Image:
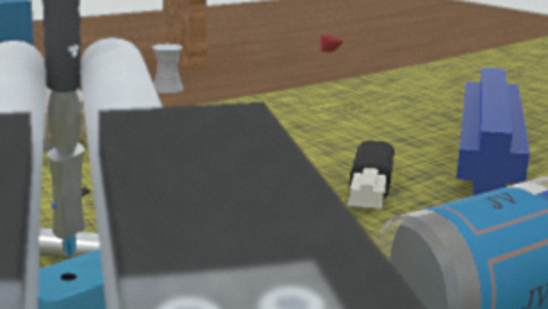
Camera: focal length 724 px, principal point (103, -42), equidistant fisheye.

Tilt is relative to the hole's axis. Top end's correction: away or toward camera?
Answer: away
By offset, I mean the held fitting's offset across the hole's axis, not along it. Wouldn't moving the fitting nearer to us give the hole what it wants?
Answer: Yes
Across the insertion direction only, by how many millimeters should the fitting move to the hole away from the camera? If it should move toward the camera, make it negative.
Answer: -3 mm
